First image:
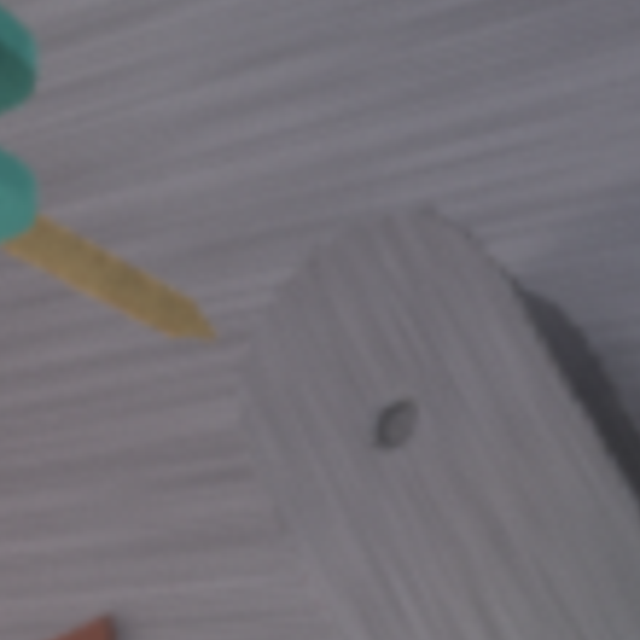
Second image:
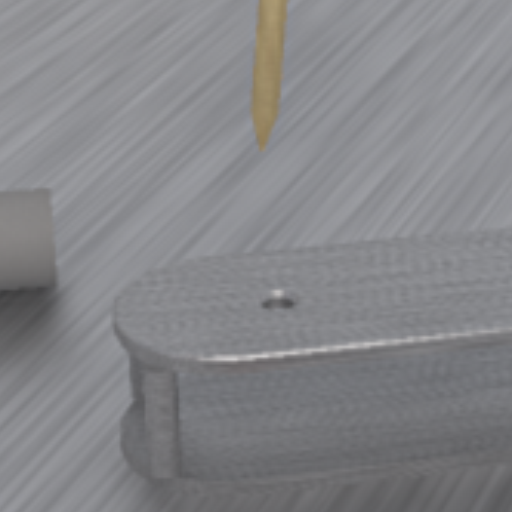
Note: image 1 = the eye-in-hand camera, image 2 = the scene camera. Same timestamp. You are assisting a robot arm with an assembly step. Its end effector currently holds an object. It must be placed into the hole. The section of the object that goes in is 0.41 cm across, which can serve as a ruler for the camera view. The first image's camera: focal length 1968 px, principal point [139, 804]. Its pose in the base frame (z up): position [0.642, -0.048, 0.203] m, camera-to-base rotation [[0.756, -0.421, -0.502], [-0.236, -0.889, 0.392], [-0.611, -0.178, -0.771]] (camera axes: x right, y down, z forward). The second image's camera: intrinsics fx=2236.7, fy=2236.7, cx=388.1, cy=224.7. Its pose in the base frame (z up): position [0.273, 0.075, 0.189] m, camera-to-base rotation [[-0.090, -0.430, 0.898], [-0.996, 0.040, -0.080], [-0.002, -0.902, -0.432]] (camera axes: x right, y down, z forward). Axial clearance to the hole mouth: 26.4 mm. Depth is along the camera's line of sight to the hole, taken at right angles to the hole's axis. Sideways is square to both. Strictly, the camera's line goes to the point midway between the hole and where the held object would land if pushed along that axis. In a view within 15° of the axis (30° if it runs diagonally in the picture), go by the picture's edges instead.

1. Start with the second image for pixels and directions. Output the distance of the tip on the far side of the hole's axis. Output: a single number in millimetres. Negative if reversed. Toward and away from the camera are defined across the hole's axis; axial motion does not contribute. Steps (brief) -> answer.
The second image: tip at [261, 151], hole at [278, 299]
The first image: tip at [214, 336], hole at [391, 420]
Let g be the gap along the axis, d the offset away from the second image's camera, and s the offset to the right in the second image
s ≈ -1.9 mm
In the second image it looks 21.6 mm out along the axis: 0.89 g + 0.46 d = 21.6
In the first image it looks 2.3 mm across the axis (down is positive): -0.84 d + 0.54 s = 2.3
Solving: g = 26.3 mm, d = -4.0 mm
=> -4.0

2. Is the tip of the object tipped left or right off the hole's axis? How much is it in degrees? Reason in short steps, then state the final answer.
Tip at [261, 151]
20 mm back along its center line: [271, 20]
If it were straight, that would be at [257, 20]
The difference has a component of 13.8 px right
At about 7.11 px/mm, that's 13.8 / 7.11 = 1.9 mm
Its tail end leans asin(1.9 / 20) = 5° that way, so its tip points left
=> Left, 5°

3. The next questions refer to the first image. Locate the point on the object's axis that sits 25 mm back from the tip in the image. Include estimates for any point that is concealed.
[59, 252]

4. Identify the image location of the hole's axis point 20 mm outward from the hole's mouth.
[287, 354]

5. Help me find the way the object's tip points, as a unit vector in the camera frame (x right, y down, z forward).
[0.57, 0.10, 0.82]

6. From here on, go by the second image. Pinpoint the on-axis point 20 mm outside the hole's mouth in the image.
[275, 179]

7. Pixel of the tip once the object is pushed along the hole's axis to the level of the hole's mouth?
[266, 312]

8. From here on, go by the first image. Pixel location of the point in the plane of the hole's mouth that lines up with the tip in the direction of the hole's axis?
[356, 424]

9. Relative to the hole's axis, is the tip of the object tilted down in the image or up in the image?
Up
